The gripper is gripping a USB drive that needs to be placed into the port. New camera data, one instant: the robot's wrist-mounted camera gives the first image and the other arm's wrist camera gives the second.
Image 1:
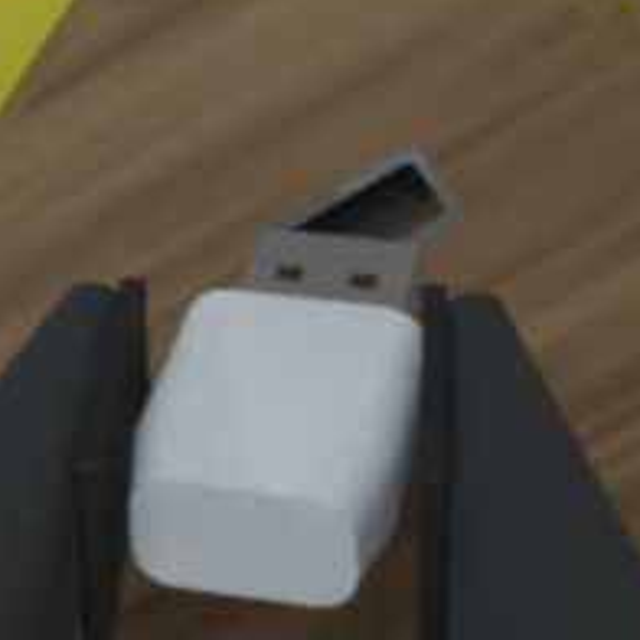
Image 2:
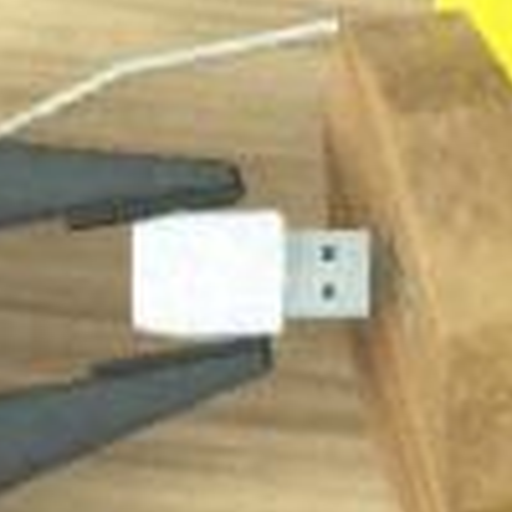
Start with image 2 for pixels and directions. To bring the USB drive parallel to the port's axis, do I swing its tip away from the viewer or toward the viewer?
away

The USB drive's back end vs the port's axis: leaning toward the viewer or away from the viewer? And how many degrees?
away, 6°

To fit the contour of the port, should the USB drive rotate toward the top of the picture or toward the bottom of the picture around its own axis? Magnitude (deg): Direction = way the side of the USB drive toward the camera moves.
up, 34°

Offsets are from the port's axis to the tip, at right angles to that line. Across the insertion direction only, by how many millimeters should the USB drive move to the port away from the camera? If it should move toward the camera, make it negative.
-0.8 mm

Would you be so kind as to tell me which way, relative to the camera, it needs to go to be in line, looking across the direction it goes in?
Toward the camera

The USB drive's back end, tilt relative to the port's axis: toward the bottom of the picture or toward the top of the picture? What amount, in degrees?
up, 9°

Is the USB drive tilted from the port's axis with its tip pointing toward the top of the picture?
no
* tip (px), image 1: [342, 260]
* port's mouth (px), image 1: [359, 227]
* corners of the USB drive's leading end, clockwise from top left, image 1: [262, 226], [423, 242], [423, 294], [263, 277]
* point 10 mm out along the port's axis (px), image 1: [355, 290]
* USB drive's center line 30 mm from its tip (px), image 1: [251, 518]
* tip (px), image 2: [369, 273]
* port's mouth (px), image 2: [399, 276]
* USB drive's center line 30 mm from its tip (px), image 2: [152, 275]
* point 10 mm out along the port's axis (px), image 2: [329, 288]
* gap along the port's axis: 4.0 mm
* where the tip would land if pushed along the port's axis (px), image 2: [396, 268]
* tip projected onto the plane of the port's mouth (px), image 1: [344, 235]
